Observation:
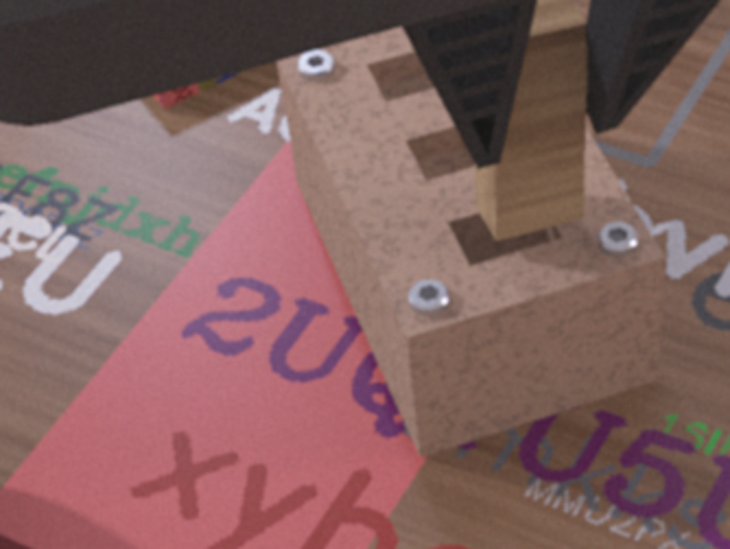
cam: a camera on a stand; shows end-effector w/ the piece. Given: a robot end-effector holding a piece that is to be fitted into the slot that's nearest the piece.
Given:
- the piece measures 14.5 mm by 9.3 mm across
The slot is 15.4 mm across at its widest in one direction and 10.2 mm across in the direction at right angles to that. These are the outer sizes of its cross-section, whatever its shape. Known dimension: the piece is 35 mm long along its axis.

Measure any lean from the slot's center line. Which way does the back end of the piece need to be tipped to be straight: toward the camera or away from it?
The back end needs to be tipped toward the camera.

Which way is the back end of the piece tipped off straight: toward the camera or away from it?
The back end is tipped away from the camera.

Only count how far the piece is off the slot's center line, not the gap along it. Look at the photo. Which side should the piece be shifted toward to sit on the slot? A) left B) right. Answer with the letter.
A

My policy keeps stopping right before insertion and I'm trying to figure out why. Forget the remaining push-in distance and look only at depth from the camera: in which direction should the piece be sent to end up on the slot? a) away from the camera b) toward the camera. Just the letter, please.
b

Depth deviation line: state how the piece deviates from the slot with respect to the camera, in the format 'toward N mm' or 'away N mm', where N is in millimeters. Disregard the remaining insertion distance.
away 1.6 mm

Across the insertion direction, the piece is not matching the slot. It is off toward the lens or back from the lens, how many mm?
Back from the lens, 1.6 mm.
